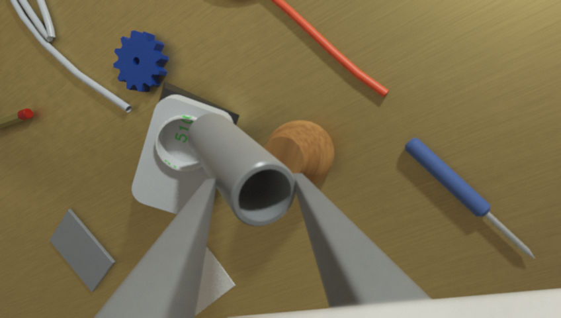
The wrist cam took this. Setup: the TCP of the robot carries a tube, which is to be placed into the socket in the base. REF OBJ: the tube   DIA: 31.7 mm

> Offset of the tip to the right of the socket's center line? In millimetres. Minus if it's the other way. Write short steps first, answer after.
Tip at (211, 136), socket at (184, 144)
Gap along the axis ≈ 9.6 mm
Pushed straight in, it lands at (212, 133)
Its miss has a component of 29.3 px right
Scale that way ≈ 1.47 px/mm
Offset = 29.3 / 1.47 = 19.9 mm
Answer: 19.9
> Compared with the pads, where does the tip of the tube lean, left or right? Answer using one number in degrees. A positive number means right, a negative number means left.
-19
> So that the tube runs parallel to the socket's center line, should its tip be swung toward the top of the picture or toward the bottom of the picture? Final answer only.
Down
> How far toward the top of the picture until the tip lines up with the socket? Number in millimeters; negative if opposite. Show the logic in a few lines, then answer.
Tip at (211, 136), socket at (184, 144)
Gap along the axis ≈ 9.6 mm
Pushed straight in, it lands at (212, 133)
Its miss has a component of 10.5 px toward the top of the picture
Scale that way ≈ 1.42 px/mm
Offset = 10.5 / 1.42 = 7.4 mm
Answer: -7.4
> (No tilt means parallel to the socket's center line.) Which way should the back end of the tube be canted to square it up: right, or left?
It should be canted left.
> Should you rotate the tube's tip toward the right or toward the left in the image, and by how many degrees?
Toward the right, 19°
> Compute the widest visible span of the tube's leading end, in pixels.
48 px
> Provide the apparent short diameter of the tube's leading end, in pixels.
45 px
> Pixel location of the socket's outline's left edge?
(157, 145)
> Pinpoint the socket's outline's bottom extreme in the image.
(186, 169)
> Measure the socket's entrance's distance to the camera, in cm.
26.1 cm
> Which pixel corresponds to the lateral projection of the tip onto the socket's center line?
(181, 148)
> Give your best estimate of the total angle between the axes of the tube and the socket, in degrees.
20°
